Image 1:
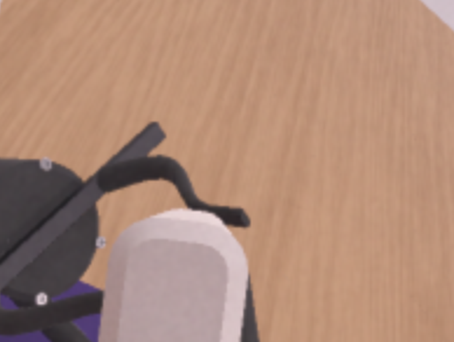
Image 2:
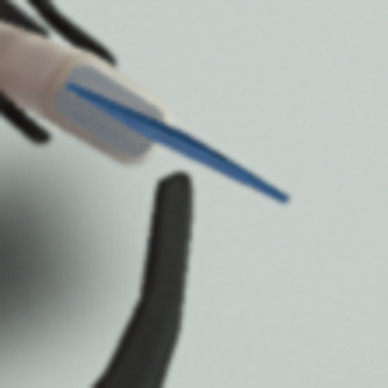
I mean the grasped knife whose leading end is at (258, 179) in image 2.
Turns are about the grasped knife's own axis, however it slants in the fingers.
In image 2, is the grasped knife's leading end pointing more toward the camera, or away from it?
toward

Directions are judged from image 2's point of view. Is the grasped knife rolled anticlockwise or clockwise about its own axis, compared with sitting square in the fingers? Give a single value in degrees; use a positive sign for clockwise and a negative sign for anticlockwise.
-10

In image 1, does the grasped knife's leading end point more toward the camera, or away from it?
away

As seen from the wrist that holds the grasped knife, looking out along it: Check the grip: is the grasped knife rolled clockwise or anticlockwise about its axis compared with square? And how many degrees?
10° clockwise

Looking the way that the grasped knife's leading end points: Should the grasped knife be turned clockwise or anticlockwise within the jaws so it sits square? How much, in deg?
10° anticlockwise
